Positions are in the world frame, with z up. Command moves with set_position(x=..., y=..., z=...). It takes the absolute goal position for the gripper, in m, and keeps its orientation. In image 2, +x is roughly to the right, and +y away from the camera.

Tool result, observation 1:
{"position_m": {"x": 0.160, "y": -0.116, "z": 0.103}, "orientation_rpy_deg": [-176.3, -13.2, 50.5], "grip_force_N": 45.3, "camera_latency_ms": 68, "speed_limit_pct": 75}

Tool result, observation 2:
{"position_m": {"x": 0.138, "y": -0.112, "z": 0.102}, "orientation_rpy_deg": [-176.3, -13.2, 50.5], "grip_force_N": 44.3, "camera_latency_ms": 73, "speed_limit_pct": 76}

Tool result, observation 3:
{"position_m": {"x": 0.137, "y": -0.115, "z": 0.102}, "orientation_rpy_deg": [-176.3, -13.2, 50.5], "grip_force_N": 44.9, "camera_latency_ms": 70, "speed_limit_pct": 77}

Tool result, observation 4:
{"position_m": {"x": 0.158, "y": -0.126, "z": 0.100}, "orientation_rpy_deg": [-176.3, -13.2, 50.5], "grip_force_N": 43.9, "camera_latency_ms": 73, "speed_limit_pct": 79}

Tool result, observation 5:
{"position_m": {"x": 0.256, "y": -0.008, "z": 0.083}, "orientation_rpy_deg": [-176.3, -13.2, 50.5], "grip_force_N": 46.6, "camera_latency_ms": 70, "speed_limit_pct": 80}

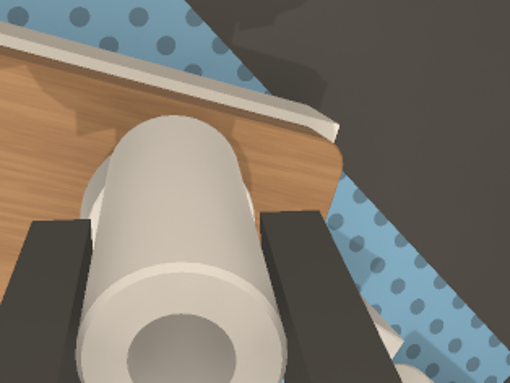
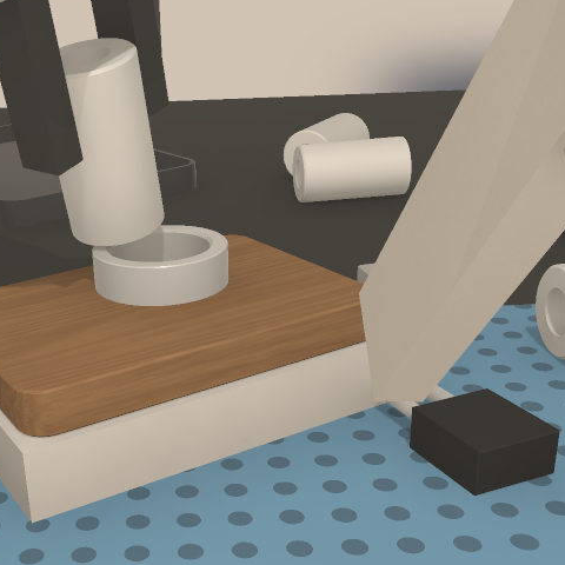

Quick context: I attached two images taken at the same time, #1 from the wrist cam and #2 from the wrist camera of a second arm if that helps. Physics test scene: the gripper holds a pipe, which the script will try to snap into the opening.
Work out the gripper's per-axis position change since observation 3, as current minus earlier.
{"x": 0.119, "y": 0.107, "z": -0.019}
